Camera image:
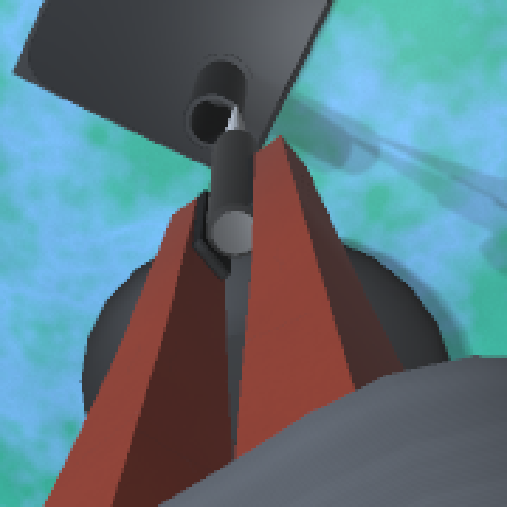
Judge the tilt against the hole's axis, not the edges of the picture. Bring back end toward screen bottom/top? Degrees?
Toward screen bottom, 2°

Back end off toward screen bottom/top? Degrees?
Toward screen top, 2°

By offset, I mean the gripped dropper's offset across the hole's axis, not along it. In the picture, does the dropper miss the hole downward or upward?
It misses upward in the picture.

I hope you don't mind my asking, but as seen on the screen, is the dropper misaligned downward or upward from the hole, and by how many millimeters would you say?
Upward, 3.7 mm

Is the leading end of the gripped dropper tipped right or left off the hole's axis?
left

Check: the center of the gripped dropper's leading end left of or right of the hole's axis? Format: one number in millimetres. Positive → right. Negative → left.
6.0

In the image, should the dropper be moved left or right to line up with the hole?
Left

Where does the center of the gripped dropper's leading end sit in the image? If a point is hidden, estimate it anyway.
[236, 108]

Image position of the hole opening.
[212, 121]

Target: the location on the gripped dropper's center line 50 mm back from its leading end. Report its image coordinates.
[235, 160]

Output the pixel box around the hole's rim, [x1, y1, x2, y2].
[189, 99, 235, 143]

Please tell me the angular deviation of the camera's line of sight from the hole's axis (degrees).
15°

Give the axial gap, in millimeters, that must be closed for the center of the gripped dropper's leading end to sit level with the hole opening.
Can't tell exactly from this far: probably 0 to 8 mm. A closer look would settle it.

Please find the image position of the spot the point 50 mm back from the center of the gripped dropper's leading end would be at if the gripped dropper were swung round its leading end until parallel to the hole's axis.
[227, 167]

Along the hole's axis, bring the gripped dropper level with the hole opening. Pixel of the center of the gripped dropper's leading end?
[236, 108]

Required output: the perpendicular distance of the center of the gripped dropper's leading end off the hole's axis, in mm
7.0 mm
